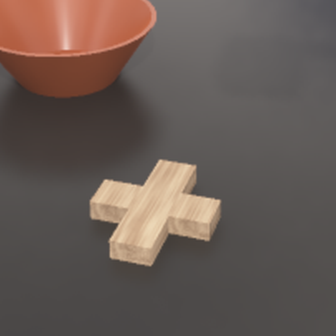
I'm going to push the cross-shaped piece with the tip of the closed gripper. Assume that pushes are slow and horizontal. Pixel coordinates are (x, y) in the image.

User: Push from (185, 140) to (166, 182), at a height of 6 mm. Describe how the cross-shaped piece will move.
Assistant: It slides along with almost no turn.
